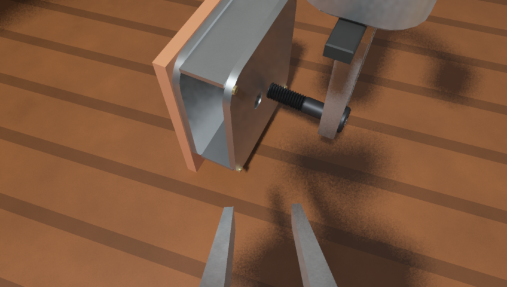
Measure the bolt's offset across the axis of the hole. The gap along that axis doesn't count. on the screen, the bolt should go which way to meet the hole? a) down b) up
a

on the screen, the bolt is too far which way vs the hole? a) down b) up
b

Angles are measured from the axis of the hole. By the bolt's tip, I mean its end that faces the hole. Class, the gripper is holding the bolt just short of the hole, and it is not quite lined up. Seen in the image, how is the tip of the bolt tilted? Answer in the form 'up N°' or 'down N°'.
up 2°

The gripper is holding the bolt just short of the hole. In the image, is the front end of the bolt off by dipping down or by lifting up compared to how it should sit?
up

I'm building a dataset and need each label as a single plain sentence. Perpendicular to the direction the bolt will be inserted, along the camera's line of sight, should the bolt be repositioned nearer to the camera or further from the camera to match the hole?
It should be repositioned nearer to the camera.
